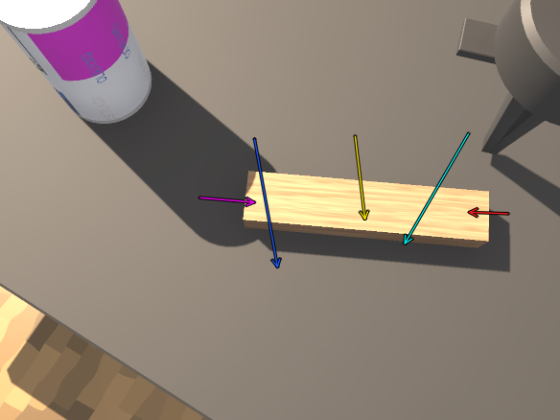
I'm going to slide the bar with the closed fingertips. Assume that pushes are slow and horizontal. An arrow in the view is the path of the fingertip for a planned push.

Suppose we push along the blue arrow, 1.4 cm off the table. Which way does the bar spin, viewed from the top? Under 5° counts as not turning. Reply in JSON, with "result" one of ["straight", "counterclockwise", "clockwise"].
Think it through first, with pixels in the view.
The push goes from (254, 138) to (277, 266).
In the view, it goes mostly down.
The center of mass is at (364, 209).
The push's line passes left of the center of mass.
Pushing down, left of the center of mass, turns it counterclockwise.
Answer: {"result": "counterclockwise"}
